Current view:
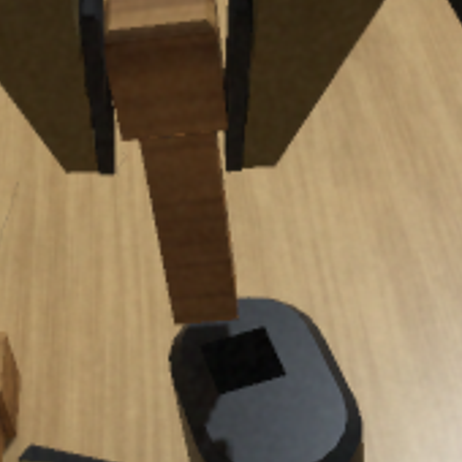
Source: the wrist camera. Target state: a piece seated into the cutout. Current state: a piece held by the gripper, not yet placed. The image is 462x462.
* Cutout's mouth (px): [242, 359]
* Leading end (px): [205, 297]
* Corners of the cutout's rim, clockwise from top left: [199, 345], [264, 326], [286, 375], [219, 395]
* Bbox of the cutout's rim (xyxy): [199, 326, 286, 395]
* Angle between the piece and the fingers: 17 deg
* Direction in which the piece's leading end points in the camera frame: [0.14, 0.71, 0.69]
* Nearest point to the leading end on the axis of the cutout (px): [237, 329]
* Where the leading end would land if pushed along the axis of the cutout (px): [210, 327]
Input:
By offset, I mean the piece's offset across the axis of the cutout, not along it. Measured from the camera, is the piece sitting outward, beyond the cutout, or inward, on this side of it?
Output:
Outward
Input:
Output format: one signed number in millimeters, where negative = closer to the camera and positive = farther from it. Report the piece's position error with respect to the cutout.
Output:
7.1
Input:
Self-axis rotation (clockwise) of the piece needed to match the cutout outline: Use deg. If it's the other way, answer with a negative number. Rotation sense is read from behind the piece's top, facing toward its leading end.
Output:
-15
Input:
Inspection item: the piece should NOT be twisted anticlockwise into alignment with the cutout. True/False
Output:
False
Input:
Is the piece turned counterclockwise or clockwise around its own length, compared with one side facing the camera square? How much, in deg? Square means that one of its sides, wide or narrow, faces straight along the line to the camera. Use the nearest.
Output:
Clockwise, 5 deg
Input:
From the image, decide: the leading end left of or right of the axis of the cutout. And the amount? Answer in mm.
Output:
Left, 3.8 mm
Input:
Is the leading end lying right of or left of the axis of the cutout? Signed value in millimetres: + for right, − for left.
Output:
-3.8
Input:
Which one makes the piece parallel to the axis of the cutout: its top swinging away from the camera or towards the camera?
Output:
Away
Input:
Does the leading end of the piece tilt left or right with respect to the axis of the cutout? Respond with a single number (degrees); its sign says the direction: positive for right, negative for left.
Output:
0
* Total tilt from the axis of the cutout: 3 deg
